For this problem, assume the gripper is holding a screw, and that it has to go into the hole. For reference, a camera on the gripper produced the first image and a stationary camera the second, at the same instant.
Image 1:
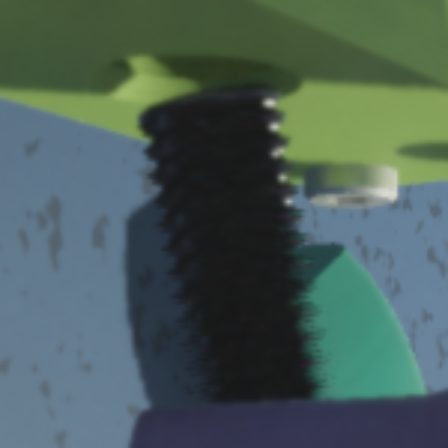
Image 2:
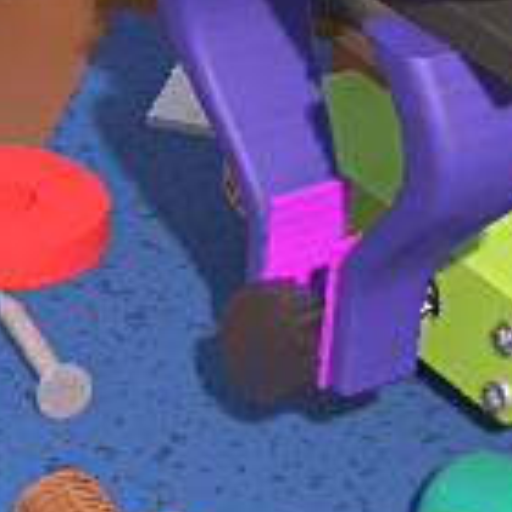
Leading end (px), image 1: [208, 101]
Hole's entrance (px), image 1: [193, 82]
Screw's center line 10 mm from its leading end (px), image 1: [244, 289]
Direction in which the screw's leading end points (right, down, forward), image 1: [-0.19, -0.98, -0.07]
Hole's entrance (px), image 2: [419, 294]
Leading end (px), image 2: [418, 296]
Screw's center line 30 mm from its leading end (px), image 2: [297, 333]
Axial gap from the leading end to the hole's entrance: 0.9 mm
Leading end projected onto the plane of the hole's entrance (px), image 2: [422, 294]
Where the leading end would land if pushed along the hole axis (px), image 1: [208, 84]
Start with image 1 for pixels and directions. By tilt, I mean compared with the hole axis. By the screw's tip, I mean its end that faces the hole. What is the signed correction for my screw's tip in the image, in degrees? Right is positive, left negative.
11°
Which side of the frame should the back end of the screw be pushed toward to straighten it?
Left
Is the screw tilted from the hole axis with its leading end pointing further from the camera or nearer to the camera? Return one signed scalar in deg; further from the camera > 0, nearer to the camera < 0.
-3
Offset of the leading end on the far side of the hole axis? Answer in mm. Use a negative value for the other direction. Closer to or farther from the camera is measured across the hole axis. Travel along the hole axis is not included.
0.4
